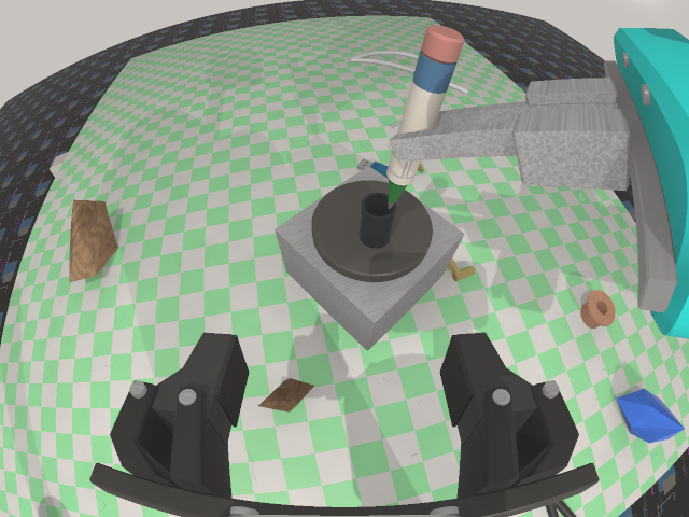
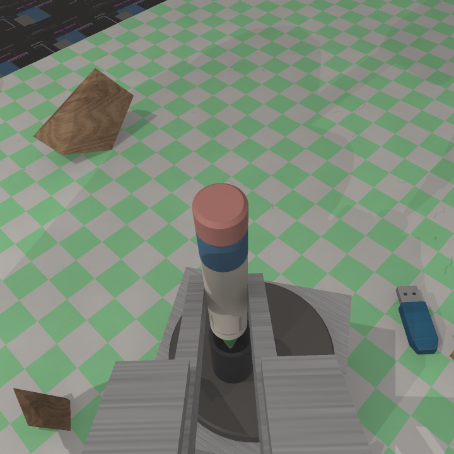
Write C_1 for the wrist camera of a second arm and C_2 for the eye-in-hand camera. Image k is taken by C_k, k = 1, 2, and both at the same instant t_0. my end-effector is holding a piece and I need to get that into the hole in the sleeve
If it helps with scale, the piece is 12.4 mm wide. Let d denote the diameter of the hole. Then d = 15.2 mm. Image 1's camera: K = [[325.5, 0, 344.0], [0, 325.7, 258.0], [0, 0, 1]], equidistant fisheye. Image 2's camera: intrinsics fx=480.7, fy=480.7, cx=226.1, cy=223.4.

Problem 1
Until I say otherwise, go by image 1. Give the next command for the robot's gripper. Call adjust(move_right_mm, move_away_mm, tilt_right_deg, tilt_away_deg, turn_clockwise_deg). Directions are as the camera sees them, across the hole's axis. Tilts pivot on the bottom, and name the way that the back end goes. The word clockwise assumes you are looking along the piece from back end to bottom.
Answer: adjust(-5.3, 2.8, -6, 3, 0)
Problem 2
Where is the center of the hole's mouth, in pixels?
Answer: (379, 205)
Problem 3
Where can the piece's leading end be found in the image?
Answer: (389, 208)
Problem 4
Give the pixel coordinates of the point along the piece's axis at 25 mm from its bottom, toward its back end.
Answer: (400, 173)
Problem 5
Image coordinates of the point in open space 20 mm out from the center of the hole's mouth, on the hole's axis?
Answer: (382, 176)
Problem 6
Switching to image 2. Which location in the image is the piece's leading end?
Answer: (230, 346)
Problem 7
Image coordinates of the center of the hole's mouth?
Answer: (231, 335)
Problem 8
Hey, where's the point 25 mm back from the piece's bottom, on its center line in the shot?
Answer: (228, 321)
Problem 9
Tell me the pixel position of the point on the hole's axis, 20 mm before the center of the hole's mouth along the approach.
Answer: (231, 309)
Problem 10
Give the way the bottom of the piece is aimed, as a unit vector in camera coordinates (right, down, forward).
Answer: [0.03, 0.55, 0.83]
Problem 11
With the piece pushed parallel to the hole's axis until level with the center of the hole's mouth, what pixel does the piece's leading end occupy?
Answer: (230, 349)
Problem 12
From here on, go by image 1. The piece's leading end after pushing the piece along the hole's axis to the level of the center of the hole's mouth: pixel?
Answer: (388, 210)
